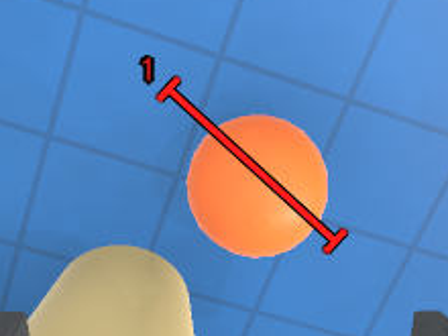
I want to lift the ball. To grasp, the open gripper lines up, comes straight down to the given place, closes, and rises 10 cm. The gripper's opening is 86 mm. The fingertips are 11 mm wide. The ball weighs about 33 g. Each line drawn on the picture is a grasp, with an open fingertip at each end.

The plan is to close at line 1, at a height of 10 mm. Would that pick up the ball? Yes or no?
Yes
